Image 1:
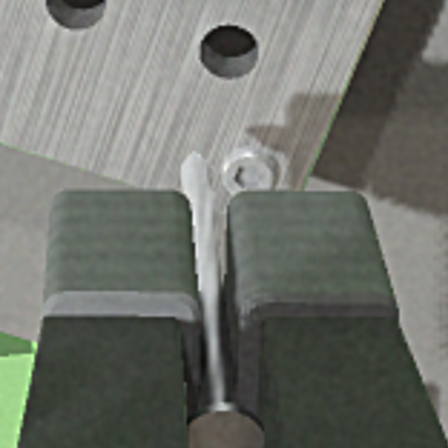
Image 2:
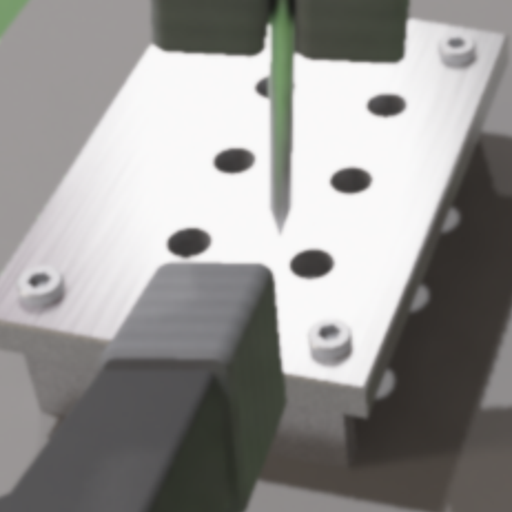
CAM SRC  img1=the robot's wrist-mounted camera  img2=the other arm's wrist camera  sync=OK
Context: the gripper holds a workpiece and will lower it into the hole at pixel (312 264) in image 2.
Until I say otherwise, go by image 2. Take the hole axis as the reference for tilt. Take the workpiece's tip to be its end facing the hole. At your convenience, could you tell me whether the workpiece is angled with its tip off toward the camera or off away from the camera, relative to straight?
Toward

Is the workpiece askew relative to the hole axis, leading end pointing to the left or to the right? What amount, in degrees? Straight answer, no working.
6.1° left

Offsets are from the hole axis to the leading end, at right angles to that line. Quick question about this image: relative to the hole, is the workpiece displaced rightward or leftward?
It's displaced leftward.

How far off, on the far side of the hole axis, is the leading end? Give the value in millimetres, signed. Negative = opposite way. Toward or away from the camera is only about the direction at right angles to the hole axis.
-5.0

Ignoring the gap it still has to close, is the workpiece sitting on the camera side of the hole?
Yes
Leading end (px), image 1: (193, 153)
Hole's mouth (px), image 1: (229, 52)
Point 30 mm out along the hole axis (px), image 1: (210, 220)
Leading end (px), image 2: (280, 236)
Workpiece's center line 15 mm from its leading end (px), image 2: (281, 116)
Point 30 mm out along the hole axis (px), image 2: (287, 46)
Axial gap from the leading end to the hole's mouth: 9.5 mm
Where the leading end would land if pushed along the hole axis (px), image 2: (288, 299)
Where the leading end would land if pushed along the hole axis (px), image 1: (200, 104)

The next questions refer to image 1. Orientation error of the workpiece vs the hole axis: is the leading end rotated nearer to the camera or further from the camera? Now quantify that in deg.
5.9° further

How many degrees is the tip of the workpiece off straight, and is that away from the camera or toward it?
5.9°, away from the camera

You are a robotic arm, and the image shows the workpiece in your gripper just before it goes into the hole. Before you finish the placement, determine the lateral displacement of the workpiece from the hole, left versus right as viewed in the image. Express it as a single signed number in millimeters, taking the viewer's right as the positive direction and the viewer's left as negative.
-2.0 mm
